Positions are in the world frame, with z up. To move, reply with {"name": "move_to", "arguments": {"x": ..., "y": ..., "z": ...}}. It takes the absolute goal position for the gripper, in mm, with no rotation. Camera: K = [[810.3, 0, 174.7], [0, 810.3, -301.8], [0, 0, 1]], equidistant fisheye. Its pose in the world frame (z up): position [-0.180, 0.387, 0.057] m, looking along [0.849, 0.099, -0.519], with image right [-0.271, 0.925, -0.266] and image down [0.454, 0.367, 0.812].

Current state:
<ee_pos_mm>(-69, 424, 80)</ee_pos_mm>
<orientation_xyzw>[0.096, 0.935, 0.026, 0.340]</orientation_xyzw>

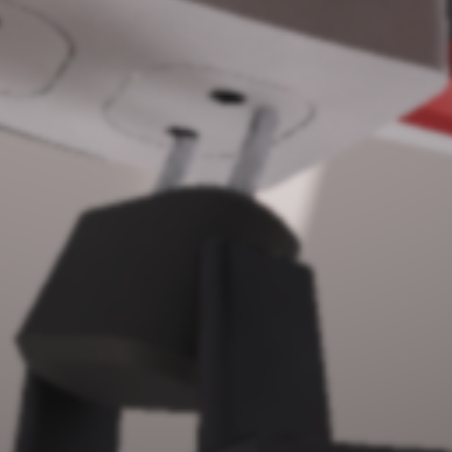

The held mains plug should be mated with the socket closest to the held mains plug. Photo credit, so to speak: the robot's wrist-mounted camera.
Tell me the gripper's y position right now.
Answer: 424 mm
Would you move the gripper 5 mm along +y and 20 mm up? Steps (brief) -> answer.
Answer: Now at (-69, 424, 80)
Move by (0, 5, 20)
x: -69 + 0 = -69
y: 424 + 5 = 429
z: 80 + 20 = 100
=> {"name": "move_to", "arguments": {"x": -69, "y": 429, "z": 100}}
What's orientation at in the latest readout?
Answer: [0.096, 0.935, 0.026, 0.340]
